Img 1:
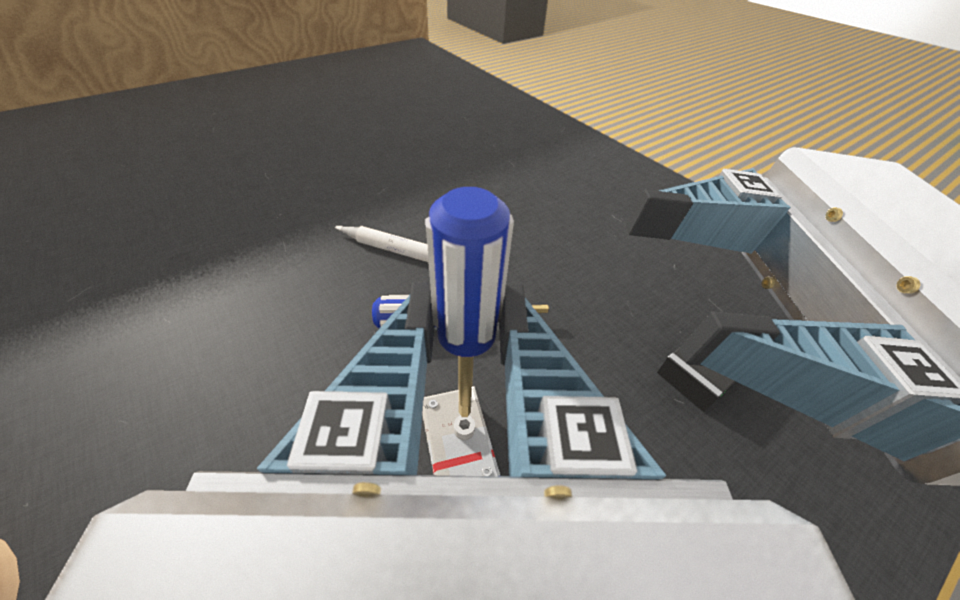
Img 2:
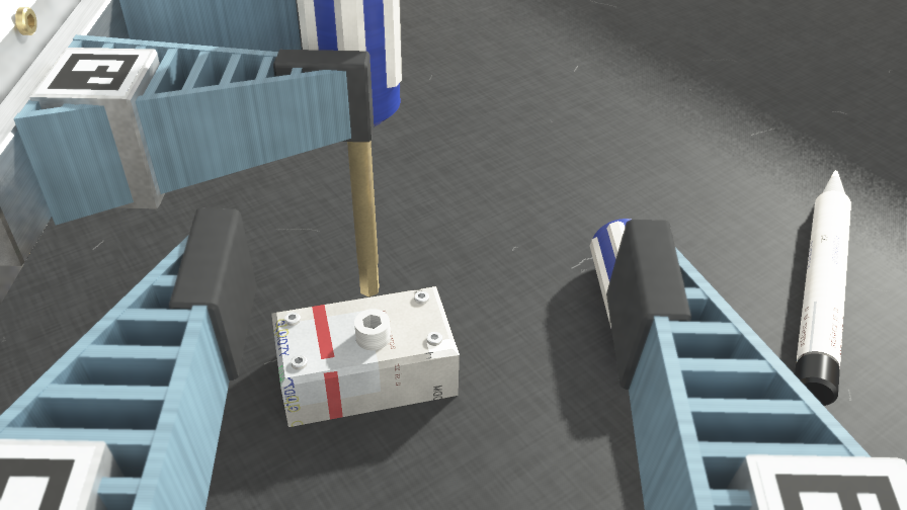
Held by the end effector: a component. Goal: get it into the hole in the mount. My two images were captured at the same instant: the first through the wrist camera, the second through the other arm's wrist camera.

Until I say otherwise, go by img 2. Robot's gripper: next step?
Twist the component 15.0° counterclockwise, as seen from its upper end. Then push it straight in.
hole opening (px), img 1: [464, 424]
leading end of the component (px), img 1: [464, 412]
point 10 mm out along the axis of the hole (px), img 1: [464, 414]
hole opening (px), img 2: [372, 321]
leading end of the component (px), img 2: [369, 290]
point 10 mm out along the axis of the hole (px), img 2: [370, 294]
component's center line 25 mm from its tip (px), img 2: [364, 215]
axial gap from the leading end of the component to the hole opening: 11 mm
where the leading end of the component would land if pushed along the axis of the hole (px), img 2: [372, 321]
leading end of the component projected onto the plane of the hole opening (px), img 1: [464, 424]
